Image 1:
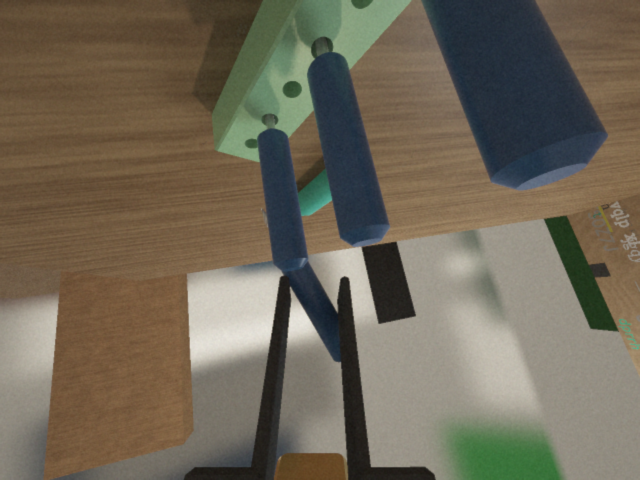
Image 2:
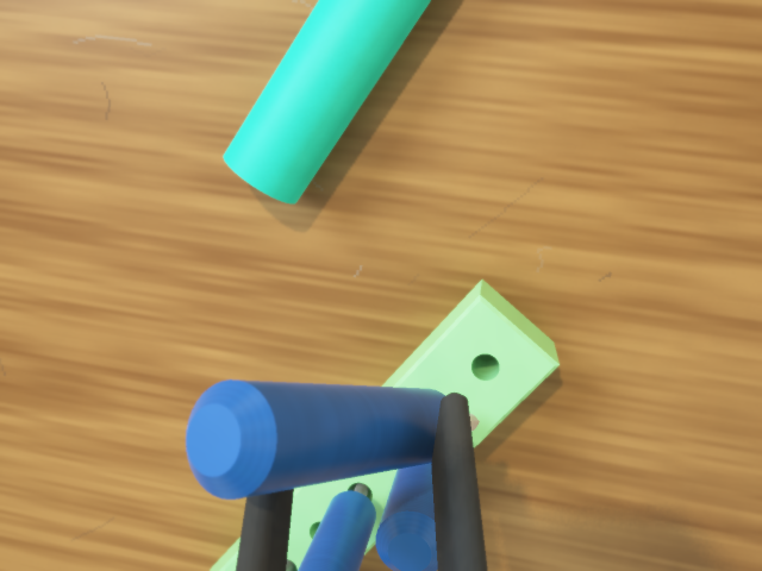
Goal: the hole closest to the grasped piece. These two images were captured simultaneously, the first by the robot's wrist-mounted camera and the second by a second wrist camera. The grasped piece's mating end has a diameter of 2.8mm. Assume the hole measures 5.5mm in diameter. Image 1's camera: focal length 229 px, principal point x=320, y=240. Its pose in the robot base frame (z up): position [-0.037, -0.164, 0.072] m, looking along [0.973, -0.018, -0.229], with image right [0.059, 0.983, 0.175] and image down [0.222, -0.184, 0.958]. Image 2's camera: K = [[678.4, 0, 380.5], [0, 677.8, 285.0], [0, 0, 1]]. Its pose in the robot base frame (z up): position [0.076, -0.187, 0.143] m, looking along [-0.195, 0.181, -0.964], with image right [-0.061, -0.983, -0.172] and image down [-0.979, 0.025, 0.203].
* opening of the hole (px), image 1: x=252, y=143
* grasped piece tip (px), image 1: x=261, y=208
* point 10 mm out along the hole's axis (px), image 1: x=255, y=168
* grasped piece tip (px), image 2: x=478, y=421
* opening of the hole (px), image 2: x=485, y=367
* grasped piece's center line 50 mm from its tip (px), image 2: x=291, y=434
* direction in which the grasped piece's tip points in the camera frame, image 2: [0.48, 0.15, 0.87]
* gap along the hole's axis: 25.5 mm
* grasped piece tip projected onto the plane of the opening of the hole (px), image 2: x=482, y=369
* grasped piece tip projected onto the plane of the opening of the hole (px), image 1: x=253, y=142
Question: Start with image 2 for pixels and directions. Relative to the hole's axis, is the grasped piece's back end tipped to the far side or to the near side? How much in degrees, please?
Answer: near side, 19.3°
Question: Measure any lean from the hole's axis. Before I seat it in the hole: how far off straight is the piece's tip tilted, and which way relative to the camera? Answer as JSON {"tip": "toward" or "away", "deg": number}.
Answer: {"tip": "away", "deg": 19.3}
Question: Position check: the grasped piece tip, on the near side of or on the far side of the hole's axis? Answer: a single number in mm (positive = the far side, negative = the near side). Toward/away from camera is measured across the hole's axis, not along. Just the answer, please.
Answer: 0.6
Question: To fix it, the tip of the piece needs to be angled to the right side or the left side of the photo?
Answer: It needs to be angled to the left side.
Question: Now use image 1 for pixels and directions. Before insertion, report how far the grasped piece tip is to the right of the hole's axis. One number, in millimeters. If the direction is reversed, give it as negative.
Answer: 0.3
